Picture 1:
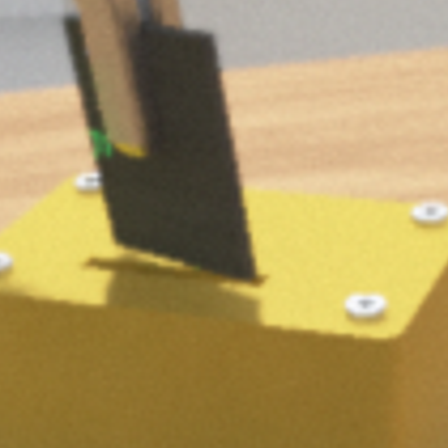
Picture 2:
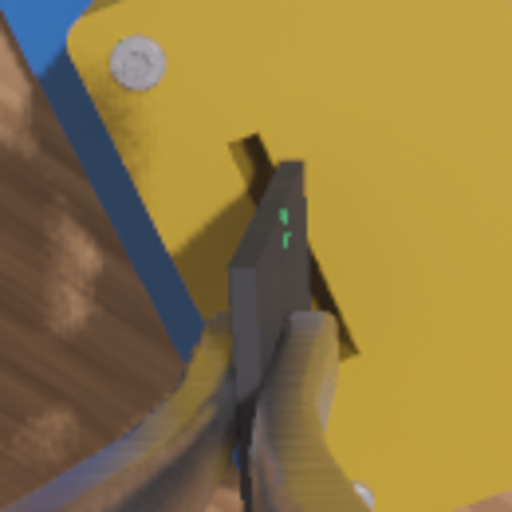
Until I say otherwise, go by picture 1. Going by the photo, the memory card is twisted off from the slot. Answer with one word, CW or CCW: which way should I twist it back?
CCW
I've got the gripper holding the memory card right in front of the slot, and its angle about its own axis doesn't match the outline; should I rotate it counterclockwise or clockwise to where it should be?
Rotate it 20.7° counterclockwise.
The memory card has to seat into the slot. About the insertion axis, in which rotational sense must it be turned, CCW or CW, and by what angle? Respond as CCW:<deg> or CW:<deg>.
CCW:20.7
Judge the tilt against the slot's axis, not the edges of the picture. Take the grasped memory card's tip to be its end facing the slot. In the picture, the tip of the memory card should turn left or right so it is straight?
left
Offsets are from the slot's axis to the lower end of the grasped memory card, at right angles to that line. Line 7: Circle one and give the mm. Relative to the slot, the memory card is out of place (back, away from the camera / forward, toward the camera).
Forward, toward the camera, 1.1 mm
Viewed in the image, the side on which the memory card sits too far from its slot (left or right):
Right
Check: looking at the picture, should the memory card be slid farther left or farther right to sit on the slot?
Farther left
